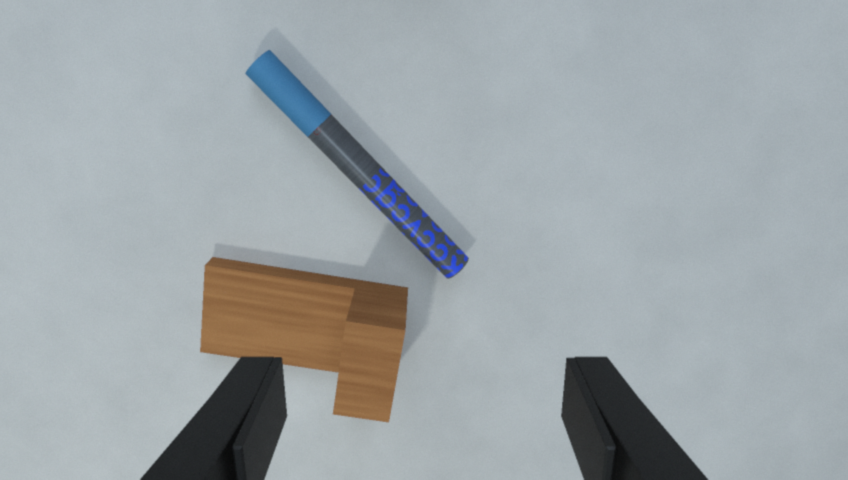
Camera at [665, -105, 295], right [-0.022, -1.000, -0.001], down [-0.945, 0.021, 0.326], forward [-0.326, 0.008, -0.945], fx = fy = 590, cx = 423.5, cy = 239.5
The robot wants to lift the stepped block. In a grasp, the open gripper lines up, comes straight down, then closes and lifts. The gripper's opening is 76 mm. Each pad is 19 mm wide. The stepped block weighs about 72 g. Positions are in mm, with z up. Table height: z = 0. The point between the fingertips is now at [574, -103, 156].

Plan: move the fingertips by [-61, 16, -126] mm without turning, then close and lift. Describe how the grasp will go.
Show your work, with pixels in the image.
Open fingertips: [321, 352] and [470, 352]
Their height above the table: 30 mm
Way in: clear.
The fingers overlap it by 20 mm from their tips.
Width at the pads: 28 mm
Once gripped, the pads press on it head-on.
Weight: about 72 g
Center of mass: [333, 334], 22 mm horizontally from the middle of where it's gripped
The pads can hold that.
Answer: It's held firmly, and lifts cleanly.

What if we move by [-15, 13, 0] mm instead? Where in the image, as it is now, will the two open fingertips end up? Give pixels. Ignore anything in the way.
[243, 432] and [512, 433]

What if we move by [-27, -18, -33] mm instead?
[368, 398] and [591, 398]

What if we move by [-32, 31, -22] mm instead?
[216, 434] and [448, 434]
